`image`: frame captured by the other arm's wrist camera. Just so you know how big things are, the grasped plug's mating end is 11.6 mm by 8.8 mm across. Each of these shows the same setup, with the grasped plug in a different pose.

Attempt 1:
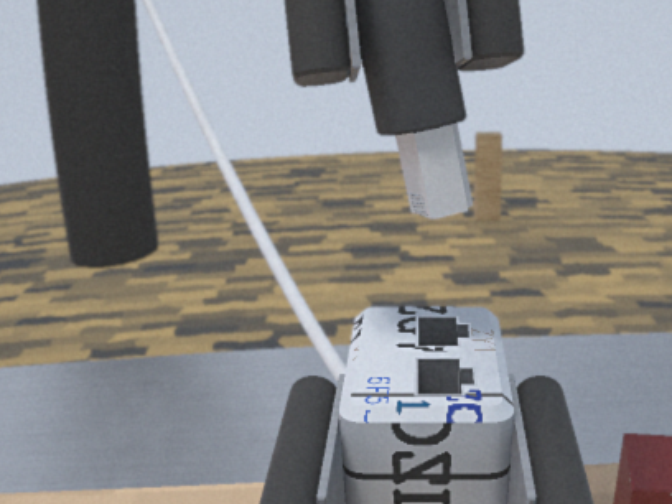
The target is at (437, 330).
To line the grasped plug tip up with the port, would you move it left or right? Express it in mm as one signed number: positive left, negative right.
0
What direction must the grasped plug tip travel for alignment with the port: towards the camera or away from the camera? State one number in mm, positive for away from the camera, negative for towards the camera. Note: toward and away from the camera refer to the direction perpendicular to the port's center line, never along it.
2
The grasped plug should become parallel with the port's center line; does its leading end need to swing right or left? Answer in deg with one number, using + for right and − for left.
-11
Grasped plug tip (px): (439, 212)
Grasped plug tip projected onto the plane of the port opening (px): (438, 336)
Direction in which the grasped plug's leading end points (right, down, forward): [0.19, 0.89, 0.41]
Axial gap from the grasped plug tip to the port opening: 24 mm

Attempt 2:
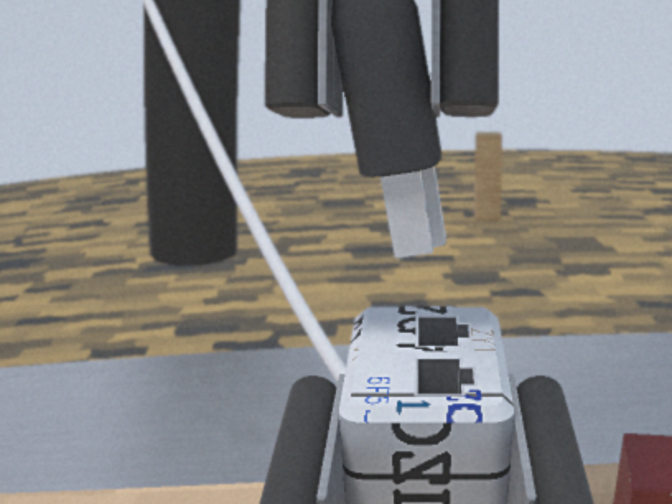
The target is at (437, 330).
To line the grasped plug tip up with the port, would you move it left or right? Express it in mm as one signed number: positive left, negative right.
-4
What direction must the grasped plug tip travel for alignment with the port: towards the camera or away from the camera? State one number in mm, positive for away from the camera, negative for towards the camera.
0
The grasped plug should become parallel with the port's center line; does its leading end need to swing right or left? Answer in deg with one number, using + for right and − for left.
-9
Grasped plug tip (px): (415, 245)
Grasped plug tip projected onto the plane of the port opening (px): (416, 331)
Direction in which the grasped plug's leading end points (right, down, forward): [0.16, 0.85, 0.50]
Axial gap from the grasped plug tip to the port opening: 17 mm

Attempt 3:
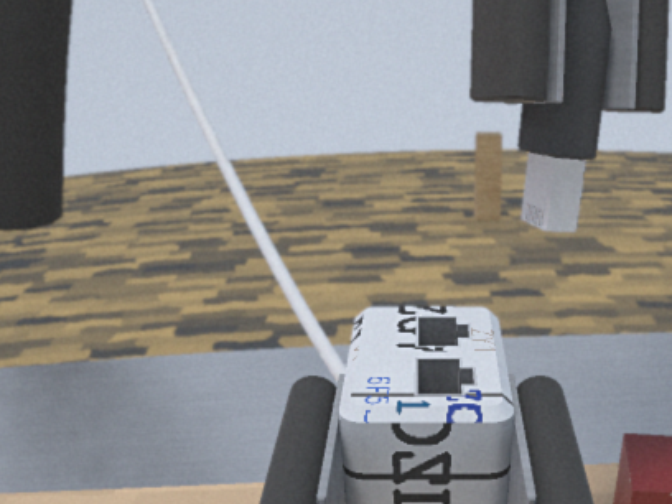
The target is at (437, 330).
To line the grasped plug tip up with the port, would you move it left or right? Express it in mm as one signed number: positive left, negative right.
21
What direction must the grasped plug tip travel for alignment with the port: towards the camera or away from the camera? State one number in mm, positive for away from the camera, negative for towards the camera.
-22
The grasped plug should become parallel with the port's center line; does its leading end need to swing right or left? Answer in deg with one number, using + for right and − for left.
4
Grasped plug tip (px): (547, 226)
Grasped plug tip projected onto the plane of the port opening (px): (543, 289)
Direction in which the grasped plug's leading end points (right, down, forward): [-0.08, 0.91, 0.41]
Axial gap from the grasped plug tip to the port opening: 14 mm

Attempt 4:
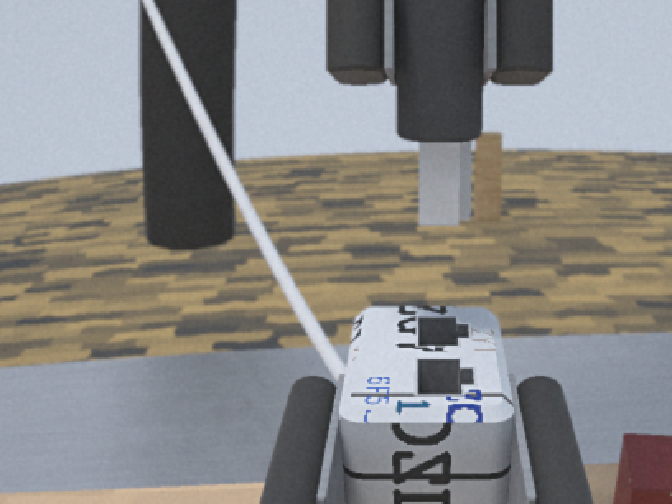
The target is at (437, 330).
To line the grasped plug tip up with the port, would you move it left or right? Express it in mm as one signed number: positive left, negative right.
0
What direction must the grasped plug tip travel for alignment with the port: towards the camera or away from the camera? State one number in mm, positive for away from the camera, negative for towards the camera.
0
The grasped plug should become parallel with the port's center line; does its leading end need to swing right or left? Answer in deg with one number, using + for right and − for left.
0
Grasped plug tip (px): (438, 215)
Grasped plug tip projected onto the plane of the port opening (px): (437, 330)
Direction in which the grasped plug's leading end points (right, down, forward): [0.00, 0.84, 0.54]
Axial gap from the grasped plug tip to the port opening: 23 mm

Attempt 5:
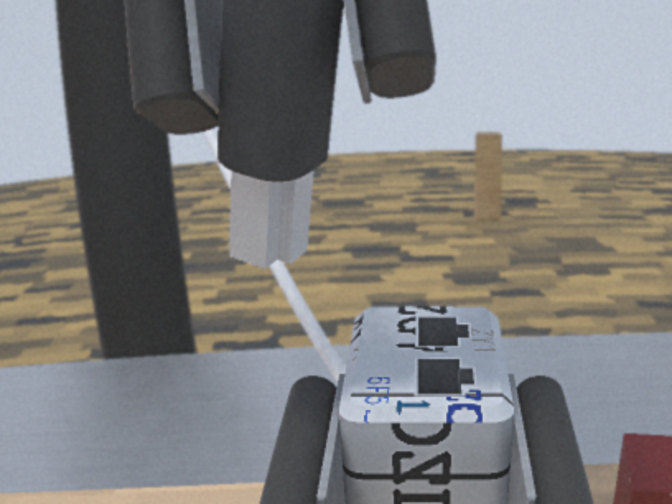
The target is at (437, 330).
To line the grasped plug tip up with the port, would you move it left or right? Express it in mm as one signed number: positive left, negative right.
-28
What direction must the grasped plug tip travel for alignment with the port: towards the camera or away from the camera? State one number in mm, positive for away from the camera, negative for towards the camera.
18
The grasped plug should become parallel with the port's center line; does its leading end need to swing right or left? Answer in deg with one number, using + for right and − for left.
7
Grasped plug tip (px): (268, 247)
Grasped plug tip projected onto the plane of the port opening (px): (281, 386)
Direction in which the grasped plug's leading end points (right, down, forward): [-0.14, 0.74, 0.66]
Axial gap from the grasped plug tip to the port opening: 25 mm
